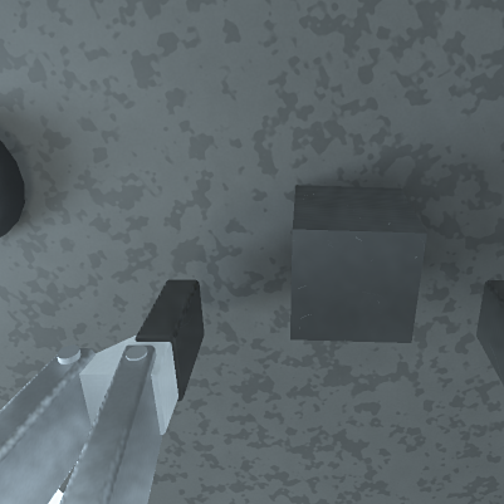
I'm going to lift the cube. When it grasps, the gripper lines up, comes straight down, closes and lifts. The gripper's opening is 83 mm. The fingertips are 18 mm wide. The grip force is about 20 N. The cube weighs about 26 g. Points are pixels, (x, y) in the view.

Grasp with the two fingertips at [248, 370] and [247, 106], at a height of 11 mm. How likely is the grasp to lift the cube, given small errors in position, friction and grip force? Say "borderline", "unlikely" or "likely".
unlikely
